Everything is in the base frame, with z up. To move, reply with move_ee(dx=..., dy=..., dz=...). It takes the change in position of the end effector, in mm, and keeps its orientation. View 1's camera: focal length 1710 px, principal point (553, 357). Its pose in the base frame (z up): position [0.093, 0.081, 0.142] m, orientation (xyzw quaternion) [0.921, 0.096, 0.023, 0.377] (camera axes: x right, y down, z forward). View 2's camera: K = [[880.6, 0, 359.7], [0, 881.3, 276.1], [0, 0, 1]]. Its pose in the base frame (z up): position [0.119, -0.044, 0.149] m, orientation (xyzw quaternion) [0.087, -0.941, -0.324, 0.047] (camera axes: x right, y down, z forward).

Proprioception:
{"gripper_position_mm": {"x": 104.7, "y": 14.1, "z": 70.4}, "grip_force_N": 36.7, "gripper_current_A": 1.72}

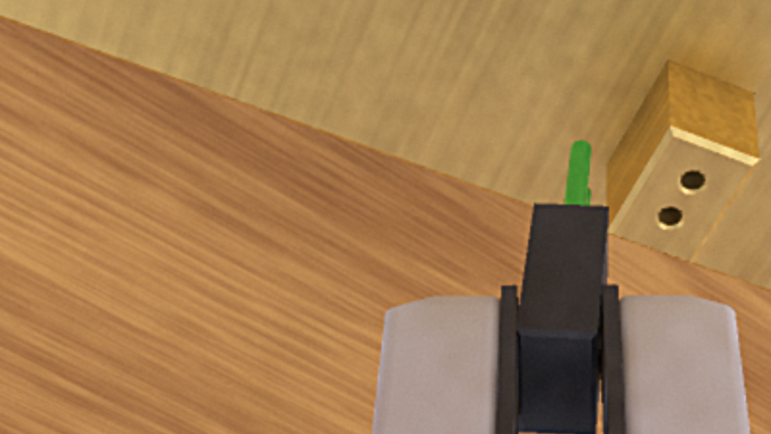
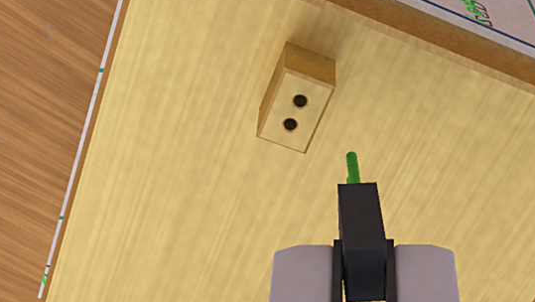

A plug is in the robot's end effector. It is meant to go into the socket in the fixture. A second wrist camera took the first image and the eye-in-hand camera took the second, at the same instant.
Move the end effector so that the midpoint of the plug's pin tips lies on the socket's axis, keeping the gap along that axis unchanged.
move_ee(dx=7.9, dy=-4.1, dz=0.0)

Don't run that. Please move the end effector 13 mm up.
move_ee(dx=0.0, dy=0.0, dz=13.0)
